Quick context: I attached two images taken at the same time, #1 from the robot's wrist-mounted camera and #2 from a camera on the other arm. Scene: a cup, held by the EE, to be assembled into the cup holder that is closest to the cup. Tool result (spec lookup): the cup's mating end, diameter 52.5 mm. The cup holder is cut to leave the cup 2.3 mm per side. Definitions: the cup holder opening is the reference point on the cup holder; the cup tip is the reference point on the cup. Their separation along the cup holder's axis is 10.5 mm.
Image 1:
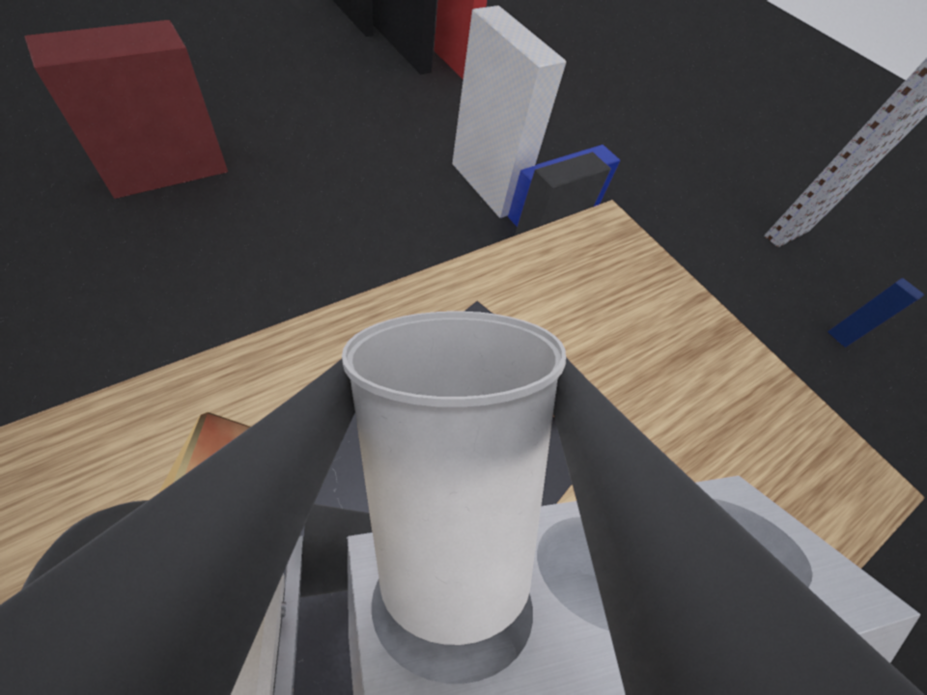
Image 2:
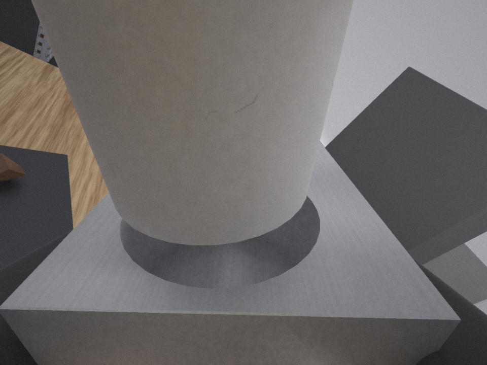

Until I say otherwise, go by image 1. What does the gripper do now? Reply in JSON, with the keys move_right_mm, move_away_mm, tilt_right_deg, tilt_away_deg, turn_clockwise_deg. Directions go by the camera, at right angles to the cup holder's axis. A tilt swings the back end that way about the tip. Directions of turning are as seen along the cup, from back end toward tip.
{"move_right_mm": 0.1, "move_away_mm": -2.6, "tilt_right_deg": 4, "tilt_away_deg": 1, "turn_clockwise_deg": 0}
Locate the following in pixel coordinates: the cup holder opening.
(452, 600)
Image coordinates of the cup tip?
(455, 572)
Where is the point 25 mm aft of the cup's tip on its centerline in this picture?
(455, 516)
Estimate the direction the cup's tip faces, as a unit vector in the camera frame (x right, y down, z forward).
[0.00, 0.92, 0.39]
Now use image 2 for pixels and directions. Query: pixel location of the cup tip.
(214, 175)
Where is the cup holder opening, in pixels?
(223, 207)
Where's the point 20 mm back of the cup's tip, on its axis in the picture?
(209, 104)
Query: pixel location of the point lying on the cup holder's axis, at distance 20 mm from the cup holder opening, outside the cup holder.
(221, 144)
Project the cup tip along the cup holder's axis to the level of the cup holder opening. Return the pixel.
(215, 205)
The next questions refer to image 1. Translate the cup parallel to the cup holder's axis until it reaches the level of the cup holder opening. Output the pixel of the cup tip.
(453, 593)
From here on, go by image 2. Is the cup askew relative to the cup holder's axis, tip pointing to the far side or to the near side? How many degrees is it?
4.5 degrees to the far side
